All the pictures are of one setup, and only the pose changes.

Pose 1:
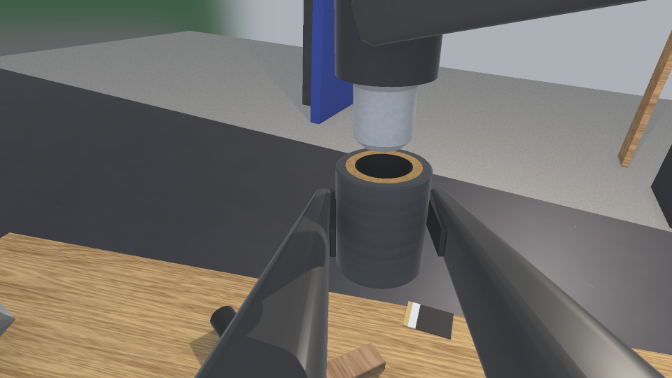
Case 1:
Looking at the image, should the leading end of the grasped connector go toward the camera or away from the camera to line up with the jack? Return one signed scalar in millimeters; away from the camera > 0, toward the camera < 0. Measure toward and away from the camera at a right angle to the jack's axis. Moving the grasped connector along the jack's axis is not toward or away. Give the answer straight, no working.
4.4
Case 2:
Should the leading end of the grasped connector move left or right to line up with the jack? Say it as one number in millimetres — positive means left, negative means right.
-0.6
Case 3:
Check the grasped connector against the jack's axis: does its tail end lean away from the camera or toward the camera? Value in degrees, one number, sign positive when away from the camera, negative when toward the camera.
0
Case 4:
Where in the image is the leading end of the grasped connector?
(382, 143)

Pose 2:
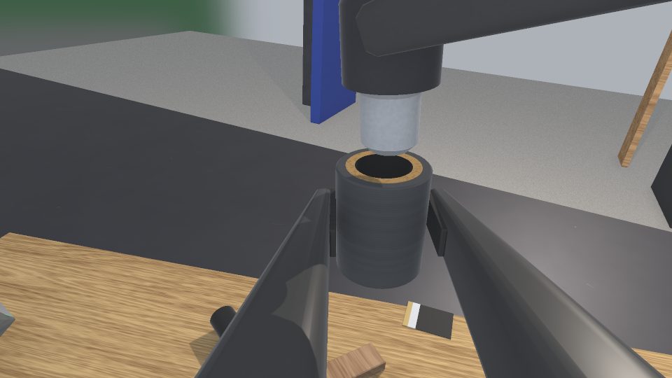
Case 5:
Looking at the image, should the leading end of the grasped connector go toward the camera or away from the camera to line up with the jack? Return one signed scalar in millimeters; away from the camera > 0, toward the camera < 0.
1.4
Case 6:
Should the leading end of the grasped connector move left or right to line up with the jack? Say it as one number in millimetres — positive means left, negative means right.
0.9
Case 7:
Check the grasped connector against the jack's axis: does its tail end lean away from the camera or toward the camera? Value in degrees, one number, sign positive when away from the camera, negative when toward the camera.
-1
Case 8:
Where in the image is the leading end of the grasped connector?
(389, 147)

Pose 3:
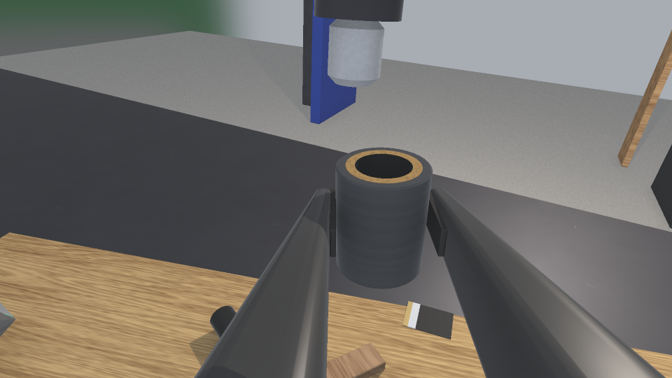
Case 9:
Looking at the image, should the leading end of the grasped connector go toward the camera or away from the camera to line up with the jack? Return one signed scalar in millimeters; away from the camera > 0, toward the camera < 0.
-12.8
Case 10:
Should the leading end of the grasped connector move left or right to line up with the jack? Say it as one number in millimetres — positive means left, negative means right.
-7.5
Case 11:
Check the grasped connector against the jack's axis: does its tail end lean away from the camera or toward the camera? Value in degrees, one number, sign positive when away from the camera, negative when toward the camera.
3
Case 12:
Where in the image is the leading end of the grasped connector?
(353, 83)

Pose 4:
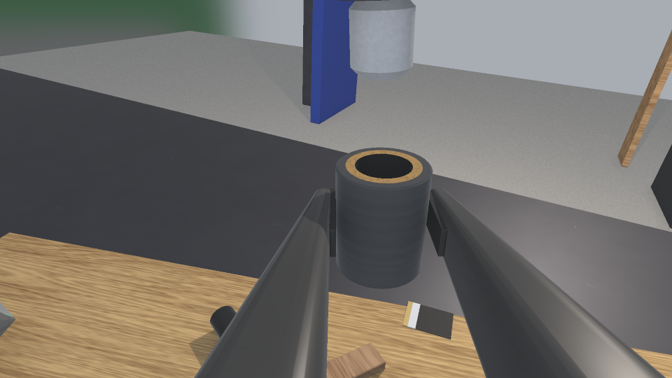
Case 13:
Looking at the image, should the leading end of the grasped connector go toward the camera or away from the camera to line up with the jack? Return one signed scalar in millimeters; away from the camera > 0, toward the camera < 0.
0.5
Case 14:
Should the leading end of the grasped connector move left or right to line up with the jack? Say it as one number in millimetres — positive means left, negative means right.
-1.5
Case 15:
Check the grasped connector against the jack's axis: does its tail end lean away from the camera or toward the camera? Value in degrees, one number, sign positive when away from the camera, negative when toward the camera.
-1
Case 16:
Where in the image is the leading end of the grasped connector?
(381, 74)

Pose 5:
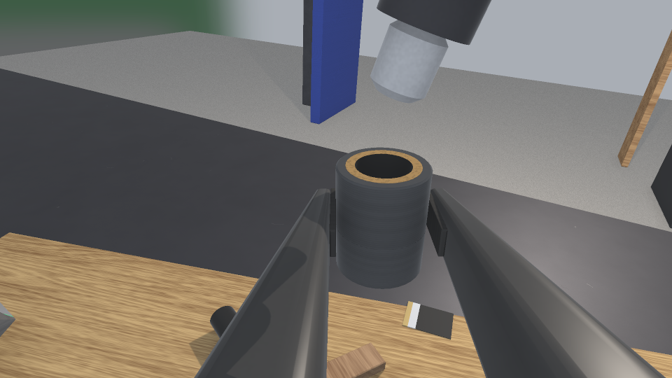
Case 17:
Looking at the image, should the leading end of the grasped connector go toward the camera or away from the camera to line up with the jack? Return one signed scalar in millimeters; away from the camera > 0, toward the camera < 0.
-2.3
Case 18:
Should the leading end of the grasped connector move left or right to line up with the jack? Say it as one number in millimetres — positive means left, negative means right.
1.4
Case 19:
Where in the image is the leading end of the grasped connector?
(394, 94)

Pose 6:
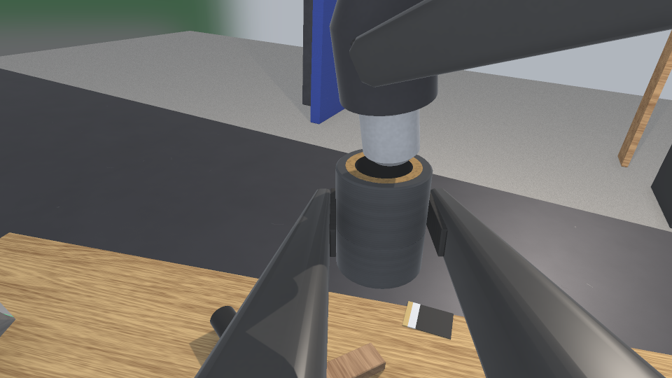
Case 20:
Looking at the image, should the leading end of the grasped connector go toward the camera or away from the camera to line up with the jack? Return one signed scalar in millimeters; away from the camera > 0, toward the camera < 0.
0.6
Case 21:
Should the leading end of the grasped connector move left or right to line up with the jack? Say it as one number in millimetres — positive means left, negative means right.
1.6
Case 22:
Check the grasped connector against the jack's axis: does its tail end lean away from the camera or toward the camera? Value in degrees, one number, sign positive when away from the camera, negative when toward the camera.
-8
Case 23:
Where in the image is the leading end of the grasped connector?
(391, 155)

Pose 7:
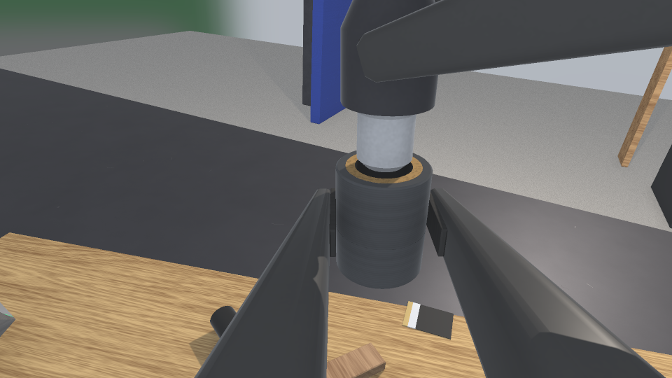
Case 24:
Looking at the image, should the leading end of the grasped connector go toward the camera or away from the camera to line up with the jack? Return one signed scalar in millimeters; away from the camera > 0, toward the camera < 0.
0.0
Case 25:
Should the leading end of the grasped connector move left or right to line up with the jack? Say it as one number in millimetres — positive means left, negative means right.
0.0
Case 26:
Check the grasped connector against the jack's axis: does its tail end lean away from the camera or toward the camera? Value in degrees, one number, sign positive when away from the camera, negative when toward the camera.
0
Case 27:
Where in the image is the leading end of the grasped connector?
(383, 163)
